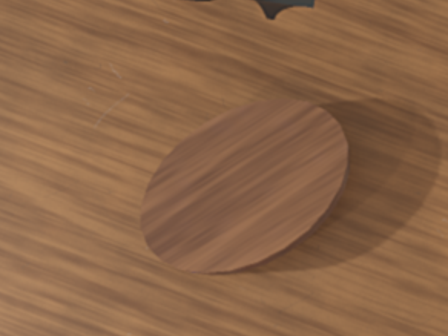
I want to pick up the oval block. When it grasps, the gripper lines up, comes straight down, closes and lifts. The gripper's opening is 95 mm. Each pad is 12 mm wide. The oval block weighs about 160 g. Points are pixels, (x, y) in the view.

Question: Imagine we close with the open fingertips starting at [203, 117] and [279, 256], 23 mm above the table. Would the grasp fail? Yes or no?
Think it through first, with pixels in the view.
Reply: Way in: clear.
The fingers overlap it by 6 mm from their tips.
Width at the pads: 87 mm
Once gripped, the pads press on it head-on.
Weight: about 160 g
Center of mass: [248, 188], 2 mm horizontally from the middle of where it's gripped
The pads can hold that.
Answer: No
